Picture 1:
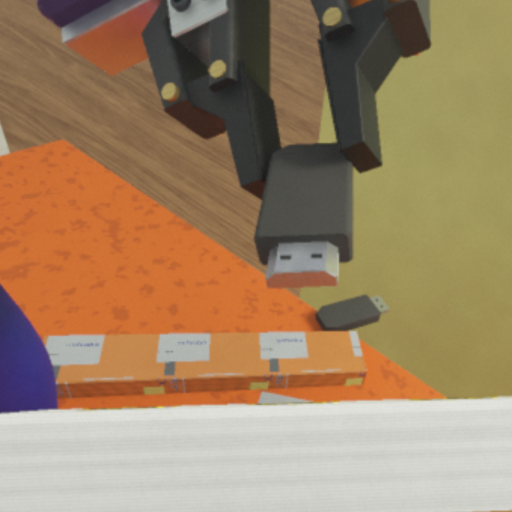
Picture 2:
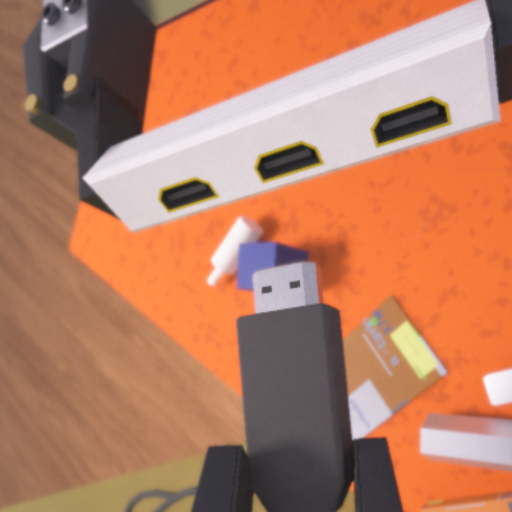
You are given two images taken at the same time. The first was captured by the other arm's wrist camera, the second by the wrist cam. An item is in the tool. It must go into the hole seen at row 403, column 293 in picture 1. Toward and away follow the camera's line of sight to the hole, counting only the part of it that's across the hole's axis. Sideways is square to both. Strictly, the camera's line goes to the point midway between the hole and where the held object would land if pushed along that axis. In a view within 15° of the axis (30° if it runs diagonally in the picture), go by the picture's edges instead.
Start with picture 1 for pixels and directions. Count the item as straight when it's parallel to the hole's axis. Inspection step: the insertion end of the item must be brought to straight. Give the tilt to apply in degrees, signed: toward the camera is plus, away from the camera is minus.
-35°

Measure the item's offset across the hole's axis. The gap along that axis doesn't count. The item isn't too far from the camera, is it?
Yes, it is.

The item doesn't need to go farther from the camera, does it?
No, it doesn't.

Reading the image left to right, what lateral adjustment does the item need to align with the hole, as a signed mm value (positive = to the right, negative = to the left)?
-1.5 mm

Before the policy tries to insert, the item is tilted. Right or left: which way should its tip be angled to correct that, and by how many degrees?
Right, 5 degrees
